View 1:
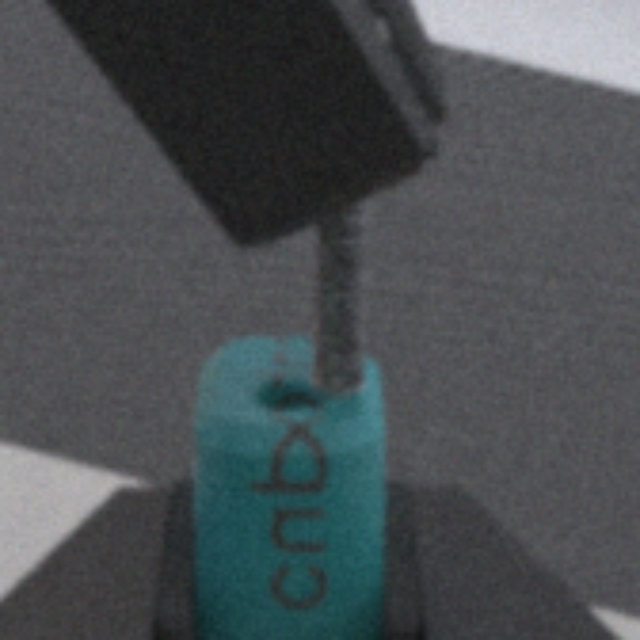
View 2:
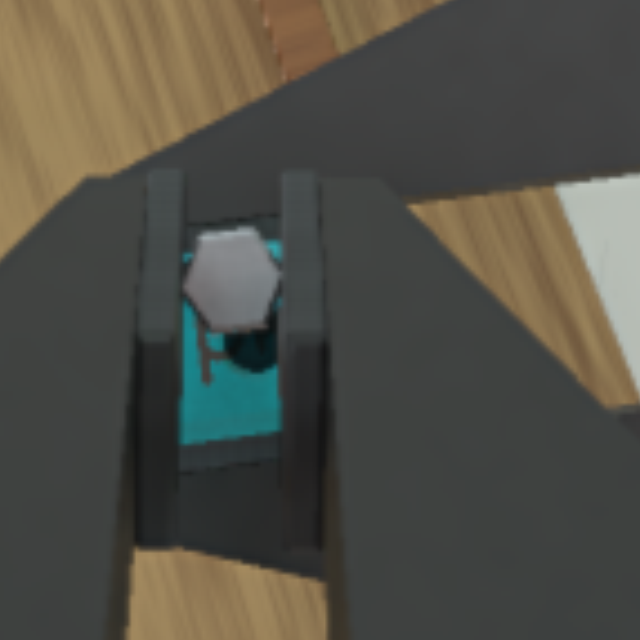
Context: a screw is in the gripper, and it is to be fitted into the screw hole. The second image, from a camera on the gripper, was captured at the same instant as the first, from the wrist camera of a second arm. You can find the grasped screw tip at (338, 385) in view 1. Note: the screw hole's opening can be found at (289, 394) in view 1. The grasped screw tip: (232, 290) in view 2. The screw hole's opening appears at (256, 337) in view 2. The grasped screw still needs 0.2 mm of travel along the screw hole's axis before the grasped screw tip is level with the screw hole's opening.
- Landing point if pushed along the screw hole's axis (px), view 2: (232, 290)
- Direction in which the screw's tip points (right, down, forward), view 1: [0.00, 0.98, 0.21]
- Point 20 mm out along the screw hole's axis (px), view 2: (259, 336)
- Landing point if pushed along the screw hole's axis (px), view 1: (338, 387)
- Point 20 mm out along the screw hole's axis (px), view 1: (289, 125)
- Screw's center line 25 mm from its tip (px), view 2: (232, 281)
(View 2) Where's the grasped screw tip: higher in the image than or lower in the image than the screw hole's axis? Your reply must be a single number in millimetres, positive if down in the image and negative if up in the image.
-3.4
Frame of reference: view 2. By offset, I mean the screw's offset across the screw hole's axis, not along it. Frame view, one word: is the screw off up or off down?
up
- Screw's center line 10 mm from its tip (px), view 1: (339, 253)
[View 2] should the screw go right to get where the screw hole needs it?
yes
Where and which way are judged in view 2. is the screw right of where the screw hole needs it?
no
